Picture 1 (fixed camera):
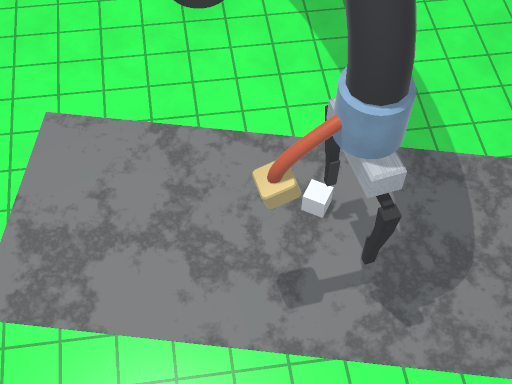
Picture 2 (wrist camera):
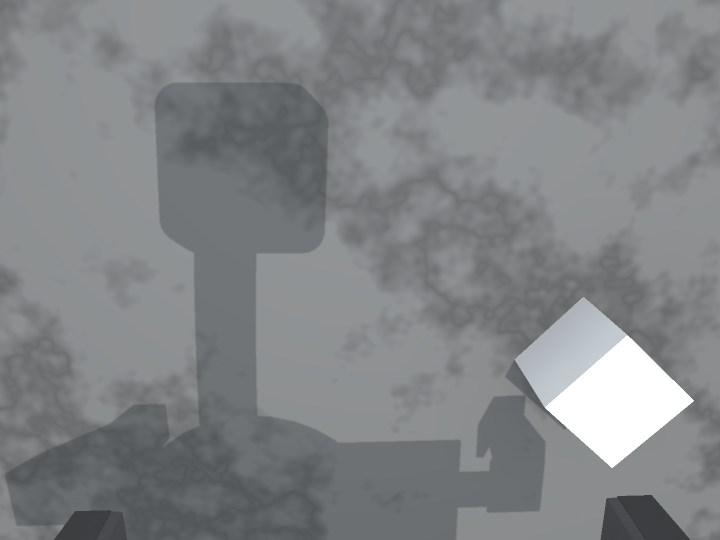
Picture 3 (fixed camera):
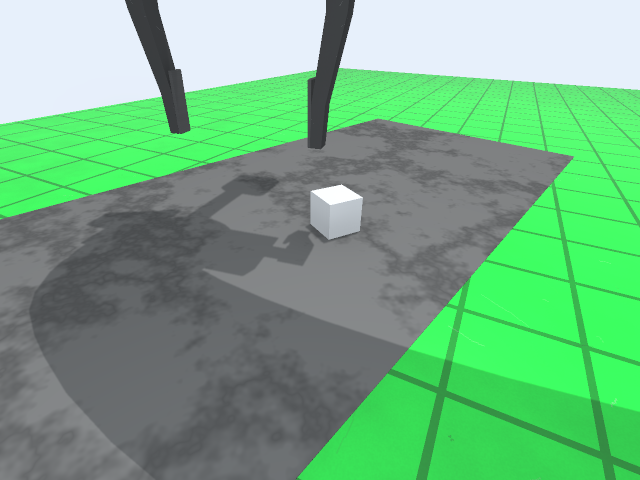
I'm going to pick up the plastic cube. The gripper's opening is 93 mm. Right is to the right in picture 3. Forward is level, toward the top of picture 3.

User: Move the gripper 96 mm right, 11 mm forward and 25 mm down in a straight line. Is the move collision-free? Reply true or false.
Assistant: true
